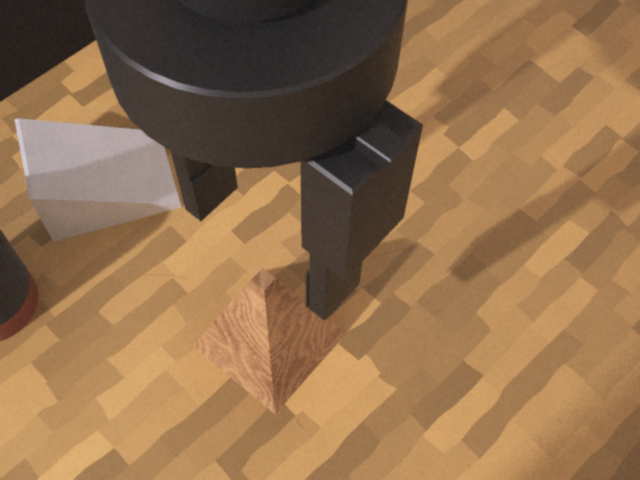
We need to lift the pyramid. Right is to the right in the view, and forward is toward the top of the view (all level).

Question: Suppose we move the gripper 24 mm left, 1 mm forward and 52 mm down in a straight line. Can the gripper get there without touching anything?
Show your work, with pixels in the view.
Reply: Path of the gripper's tip: (270, 244) to (224, 293)
Height above the table: 67 mm to 15 mm
After 28 mm, a finger hits the pyramid at (278, 328).
Answer: No
